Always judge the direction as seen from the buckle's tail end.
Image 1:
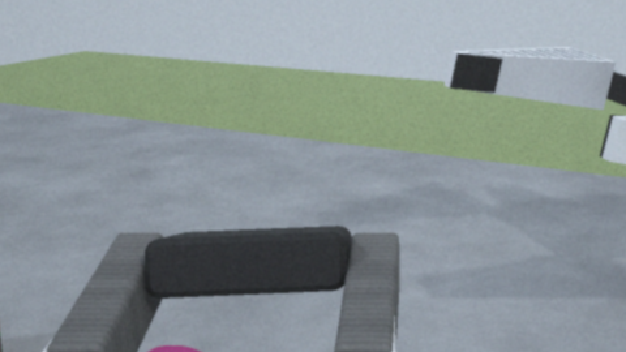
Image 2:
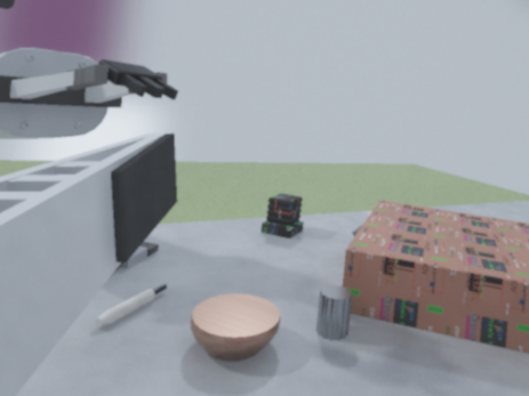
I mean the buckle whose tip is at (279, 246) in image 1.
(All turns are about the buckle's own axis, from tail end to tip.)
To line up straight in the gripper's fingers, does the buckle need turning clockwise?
yes
